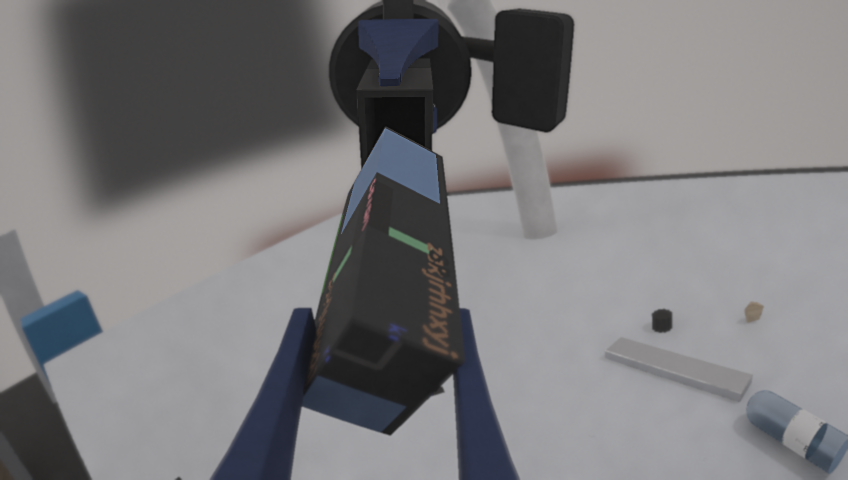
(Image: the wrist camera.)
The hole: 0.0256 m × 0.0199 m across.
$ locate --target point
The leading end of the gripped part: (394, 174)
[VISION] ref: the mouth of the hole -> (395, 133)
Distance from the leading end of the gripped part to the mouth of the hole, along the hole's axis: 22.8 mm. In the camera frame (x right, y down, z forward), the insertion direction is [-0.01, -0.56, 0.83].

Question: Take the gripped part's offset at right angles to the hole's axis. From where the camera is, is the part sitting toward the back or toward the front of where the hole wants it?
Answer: back

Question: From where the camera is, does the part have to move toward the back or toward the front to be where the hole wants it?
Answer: front

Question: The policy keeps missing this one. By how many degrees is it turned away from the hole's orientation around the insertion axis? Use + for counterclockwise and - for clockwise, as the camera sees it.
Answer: -30°

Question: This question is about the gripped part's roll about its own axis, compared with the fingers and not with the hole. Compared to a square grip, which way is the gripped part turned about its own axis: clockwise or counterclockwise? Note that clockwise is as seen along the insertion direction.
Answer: Clockwise

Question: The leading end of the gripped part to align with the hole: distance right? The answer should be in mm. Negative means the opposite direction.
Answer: -1.1

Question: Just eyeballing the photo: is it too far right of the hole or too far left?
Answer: It's too far right.

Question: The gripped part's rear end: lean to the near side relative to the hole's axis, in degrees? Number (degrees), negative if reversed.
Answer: 0

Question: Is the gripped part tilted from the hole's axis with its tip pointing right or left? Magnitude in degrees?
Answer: 0°

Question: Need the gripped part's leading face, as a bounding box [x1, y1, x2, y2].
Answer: [350, 127, 440, 216]

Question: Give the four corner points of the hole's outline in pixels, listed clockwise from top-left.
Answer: (364, 97), (425, 96), (424, 167), (368, 167)

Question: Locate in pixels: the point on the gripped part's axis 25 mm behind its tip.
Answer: (389, 217)

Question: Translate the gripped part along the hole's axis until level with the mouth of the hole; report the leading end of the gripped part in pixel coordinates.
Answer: (397, 145)

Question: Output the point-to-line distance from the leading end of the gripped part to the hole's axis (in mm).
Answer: 4.6
